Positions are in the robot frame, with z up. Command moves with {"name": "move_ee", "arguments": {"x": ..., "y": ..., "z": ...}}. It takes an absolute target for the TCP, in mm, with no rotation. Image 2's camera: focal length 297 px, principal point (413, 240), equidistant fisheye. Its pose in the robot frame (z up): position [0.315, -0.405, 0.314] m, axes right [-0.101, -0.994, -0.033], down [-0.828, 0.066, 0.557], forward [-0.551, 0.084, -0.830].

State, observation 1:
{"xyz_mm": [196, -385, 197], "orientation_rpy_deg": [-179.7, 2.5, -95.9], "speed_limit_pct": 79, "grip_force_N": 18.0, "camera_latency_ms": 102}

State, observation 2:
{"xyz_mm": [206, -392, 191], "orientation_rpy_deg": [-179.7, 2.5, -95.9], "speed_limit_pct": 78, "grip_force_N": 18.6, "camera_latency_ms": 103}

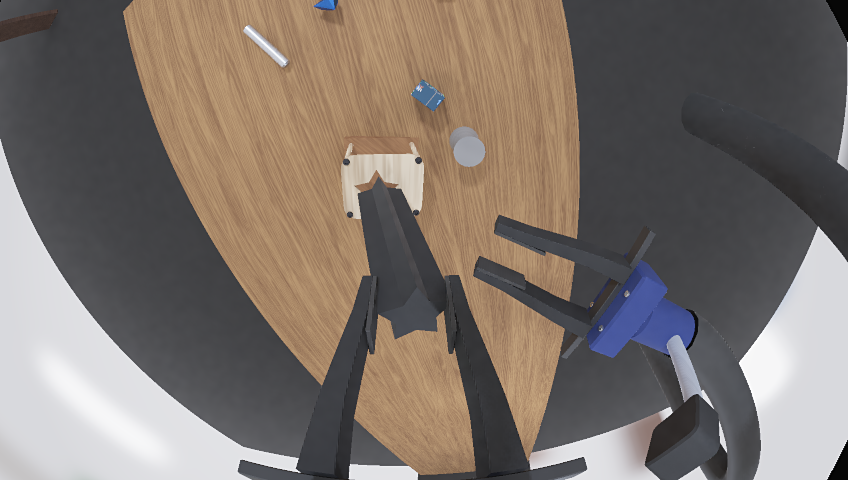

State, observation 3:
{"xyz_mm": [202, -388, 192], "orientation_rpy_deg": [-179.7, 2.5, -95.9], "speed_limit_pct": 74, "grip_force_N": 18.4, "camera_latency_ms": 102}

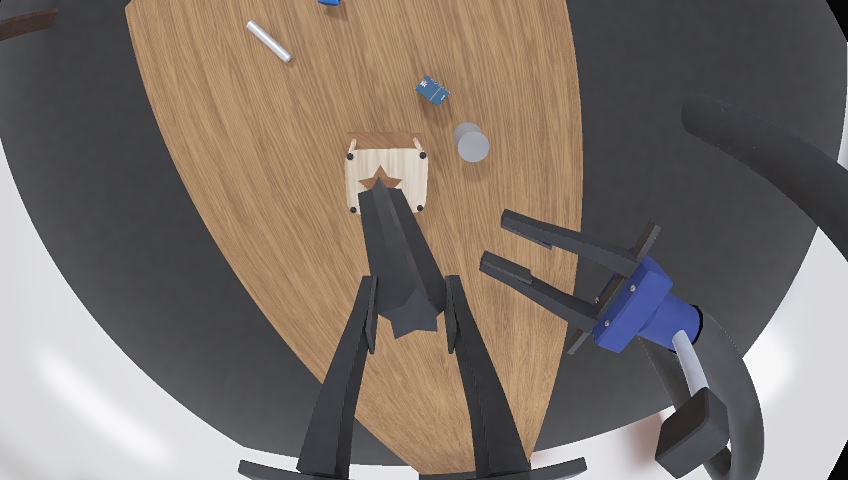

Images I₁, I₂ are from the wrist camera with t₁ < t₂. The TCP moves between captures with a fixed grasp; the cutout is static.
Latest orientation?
[-179.7, 2.5, -95.9]
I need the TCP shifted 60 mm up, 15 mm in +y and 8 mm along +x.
{"name": "move_ee", "arguments": {"x": 210, "y": -373, "z": 252}}
